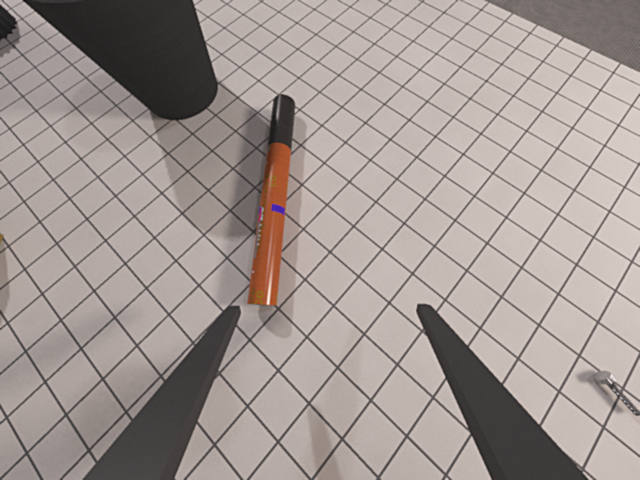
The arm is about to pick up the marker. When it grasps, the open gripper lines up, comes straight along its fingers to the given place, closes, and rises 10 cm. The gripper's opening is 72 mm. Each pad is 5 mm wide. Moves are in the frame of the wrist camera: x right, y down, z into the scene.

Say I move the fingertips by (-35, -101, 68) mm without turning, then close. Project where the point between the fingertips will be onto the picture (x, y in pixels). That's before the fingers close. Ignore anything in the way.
(273, 134)

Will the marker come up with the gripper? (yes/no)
yes
